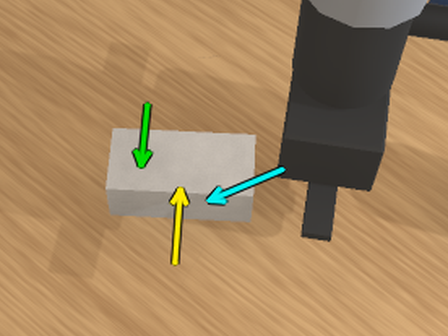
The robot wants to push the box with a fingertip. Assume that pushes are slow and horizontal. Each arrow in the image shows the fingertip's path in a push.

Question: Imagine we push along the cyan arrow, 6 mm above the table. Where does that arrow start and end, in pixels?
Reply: From [282, 169] to [209, 200]

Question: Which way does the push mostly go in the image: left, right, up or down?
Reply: left

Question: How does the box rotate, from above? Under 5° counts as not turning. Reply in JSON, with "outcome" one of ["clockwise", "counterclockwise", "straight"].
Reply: {"outcome": "clockwise"}
